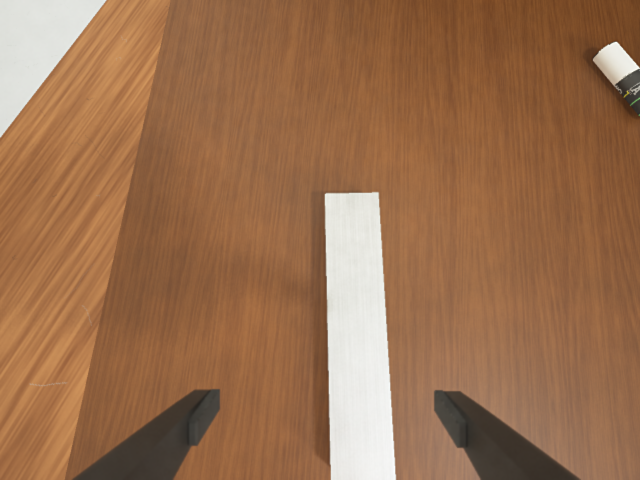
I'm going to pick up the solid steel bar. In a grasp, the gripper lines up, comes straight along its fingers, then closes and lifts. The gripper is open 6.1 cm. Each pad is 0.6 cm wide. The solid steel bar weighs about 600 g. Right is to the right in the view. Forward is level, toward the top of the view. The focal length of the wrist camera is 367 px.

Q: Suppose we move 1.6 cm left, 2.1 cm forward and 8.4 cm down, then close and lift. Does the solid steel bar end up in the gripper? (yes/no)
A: no

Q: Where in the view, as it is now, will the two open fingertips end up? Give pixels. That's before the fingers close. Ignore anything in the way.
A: (237, 328) and (354, 329)

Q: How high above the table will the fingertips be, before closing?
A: 1.1 cm
